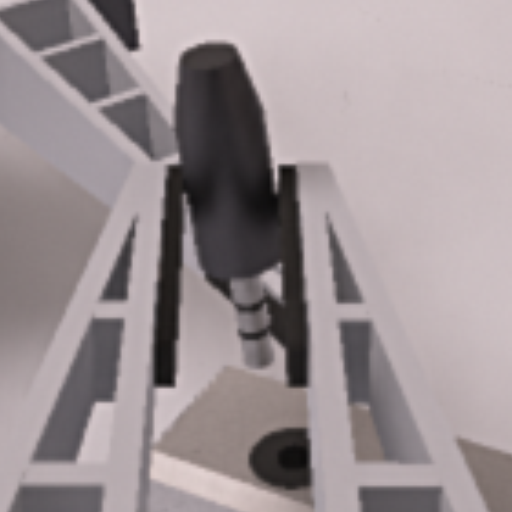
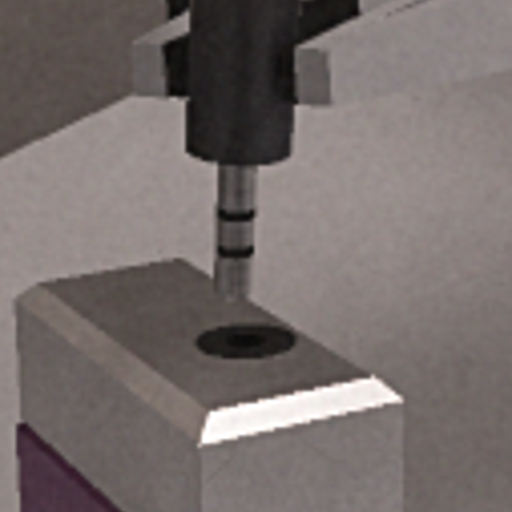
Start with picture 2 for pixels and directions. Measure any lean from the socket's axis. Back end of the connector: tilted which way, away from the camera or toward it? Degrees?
Toward the camera, 3°
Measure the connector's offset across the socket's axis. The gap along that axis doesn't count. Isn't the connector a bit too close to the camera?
Yes
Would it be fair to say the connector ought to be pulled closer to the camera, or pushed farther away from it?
pushed
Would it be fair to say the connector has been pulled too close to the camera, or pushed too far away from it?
pulled
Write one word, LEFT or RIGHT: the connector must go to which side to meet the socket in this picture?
RIGHT
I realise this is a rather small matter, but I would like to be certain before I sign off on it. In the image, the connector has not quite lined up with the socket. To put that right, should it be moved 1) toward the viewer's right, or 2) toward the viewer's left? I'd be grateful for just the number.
1
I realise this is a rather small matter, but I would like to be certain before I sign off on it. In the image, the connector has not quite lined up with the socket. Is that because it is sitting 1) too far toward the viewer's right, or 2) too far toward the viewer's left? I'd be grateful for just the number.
2
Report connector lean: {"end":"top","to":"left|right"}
{"end":"top","to":"right"}
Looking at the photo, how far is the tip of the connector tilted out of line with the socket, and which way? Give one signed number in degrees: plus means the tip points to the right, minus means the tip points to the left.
-4°
